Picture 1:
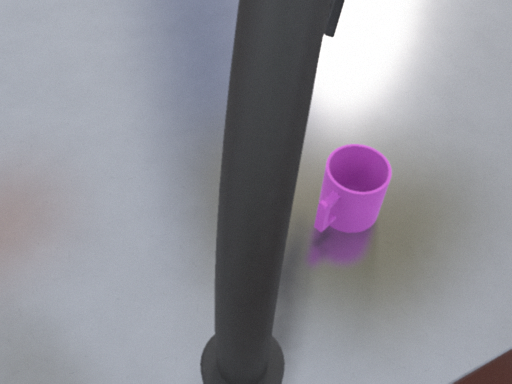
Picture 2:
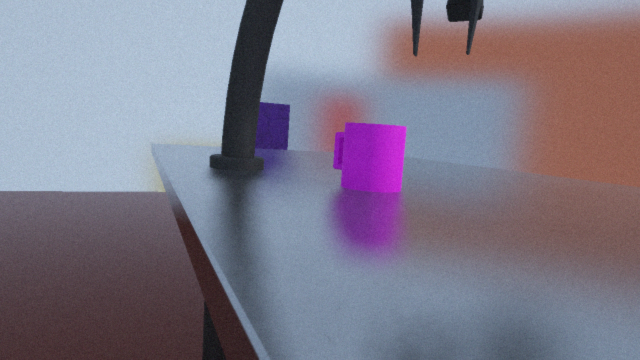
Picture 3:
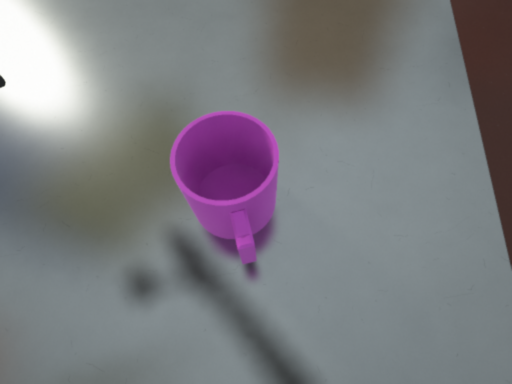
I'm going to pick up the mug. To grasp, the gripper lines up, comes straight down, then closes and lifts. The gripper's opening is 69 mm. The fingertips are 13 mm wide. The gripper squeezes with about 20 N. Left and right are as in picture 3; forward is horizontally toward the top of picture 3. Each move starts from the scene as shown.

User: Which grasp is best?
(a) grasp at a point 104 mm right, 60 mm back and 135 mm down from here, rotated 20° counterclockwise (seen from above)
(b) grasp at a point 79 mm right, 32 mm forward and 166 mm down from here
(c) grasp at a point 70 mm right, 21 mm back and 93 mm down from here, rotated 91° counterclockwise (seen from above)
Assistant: (b)

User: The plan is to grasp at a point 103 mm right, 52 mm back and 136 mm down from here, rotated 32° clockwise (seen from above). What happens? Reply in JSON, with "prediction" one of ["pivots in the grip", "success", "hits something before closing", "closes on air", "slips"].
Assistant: {"prediction": "success"}

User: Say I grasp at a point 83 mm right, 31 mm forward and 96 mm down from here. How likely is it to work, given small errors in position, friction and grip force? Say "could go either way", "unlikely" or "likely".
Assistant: unlikely
